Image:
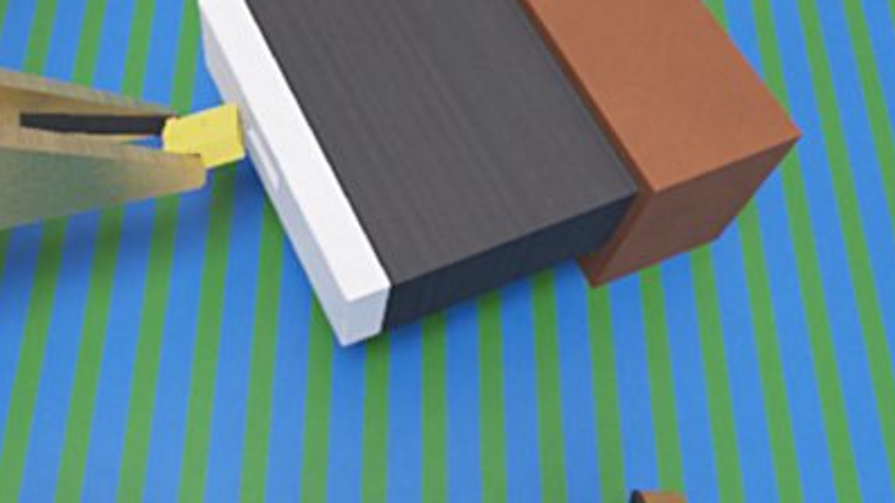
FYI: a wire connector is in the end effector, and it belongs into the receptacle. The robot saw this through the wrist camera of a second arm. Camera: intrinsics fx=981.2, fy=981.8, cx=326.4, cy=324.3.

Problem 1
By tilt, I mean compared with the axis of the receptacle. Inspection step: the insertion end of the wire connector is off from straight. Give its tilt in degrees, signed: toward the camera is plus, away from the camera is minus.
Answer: 18°

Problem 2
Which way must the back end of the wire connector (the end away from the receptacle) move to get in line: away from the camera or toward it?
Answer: Toward it

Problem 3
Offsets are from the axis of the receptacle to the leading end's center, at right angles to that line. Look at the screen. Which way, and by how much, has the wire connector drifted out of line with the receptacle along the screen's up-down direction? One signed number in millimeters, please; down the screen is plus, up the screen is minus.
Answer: -6.1 mm

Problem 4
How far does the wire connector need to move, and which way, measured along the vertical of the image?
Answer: 6.1 mm toward the bottom

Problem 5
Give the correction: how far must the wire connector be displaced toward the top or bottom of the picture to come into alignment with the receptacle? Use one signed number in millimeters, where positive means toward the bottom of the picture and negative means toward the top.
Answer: +6.1 mm
